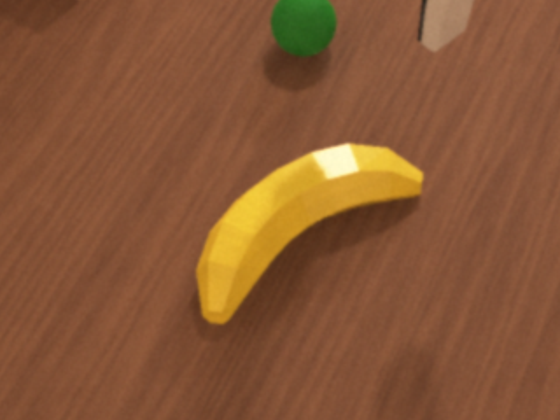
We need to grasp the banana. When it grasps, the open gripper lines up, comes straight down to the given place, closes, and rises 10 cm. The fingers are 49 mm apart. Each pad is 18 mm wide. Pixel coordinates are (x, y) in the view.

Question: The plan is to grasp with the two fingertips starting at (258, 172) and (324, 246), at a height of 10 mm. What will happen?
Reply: It's held firmly, and lifts cleanly.
